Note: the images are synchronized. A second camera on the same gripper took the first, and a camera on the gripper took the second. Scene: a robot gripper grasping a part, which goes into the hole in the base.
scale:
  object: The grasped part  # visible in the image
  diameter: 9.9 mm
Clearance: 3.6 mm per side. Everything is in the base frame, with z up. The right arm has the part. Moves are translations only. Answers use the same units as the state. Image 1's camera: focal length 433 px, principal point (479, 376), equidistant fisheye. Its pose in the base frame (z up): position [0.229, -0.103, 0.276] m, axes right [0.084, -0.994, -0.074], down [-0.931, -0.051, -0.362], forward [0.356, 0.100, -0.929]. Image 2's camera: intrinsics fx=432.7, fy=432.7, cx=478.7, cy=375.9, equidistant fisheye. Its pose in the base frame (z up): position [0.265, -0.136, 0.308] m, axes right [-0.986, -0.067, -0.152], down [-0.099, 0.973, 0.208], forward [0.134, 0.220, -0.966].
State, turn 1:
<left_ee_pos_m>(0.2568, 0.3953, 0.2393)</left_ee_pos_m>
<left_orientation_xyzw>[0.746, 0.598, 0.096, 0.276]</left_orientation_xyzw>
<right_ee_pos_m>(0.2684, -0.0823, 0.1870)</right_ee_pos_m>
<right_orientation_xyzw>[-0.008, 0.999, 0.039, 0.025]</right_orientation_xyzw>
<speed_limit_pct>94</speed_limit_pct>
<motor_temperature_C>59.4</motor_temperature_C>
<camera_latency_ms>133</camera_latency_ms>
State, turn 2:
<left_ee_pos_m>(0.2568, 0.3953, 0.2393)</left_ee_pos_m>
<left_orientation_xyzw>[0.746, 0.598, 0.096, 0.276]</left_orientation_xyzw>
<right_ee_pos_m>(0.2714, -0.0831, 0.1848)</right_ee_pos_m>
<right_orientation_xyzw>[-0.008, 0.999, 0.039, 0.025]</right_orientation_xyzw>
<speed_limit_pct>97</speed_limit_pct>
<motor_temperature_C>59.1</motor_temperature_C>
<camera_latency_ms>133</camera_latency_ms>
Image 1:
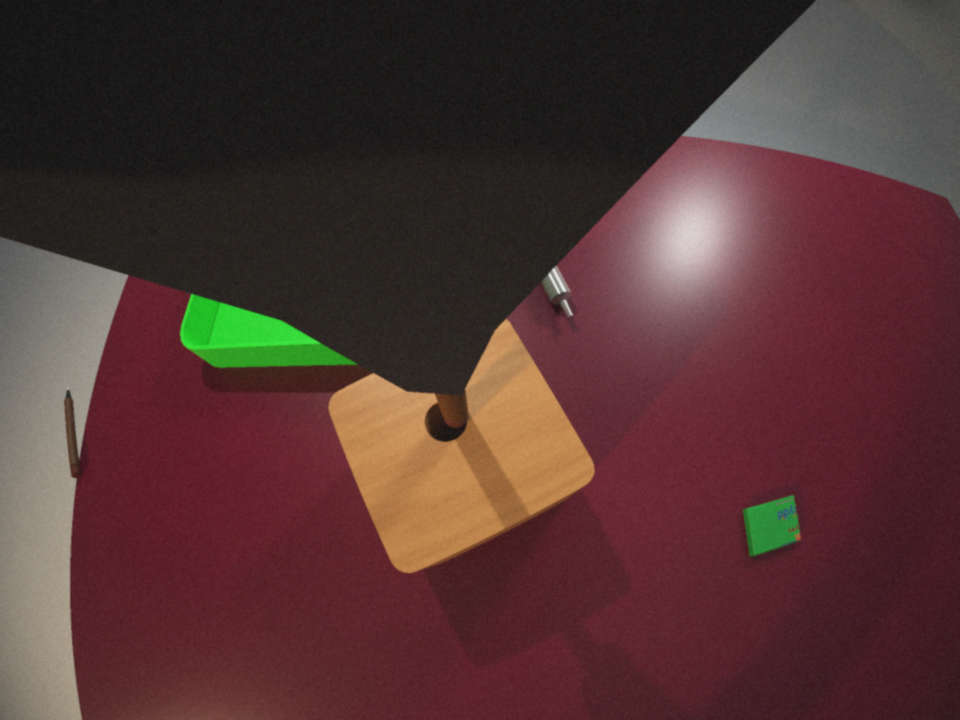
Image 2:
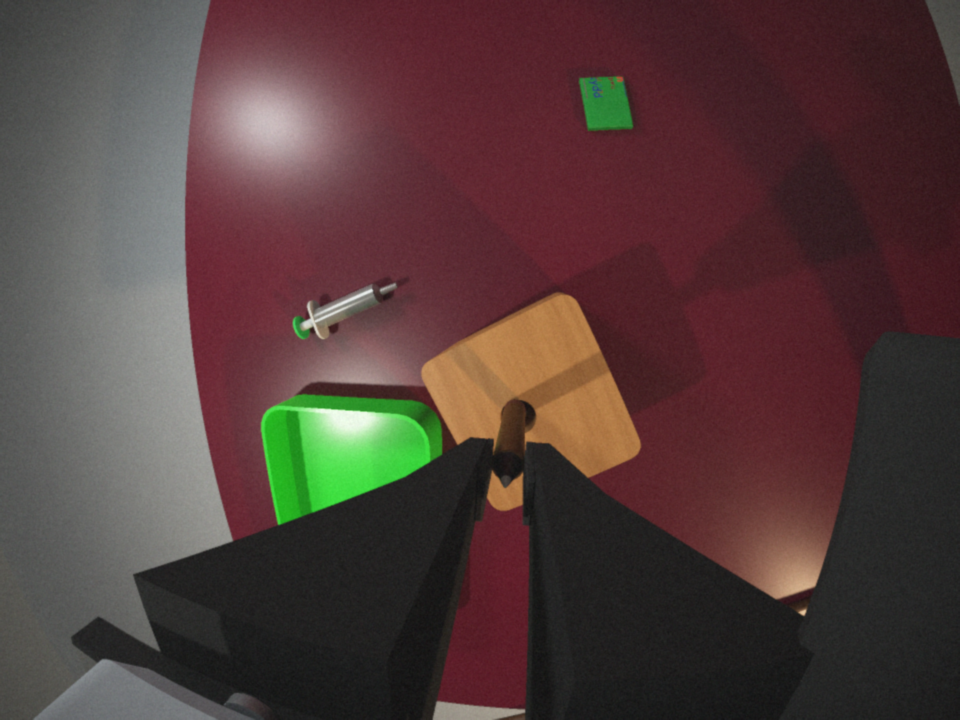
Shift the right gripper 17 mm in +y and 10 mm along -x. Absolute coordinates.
(0.2614, -0.0661, 0.1848)
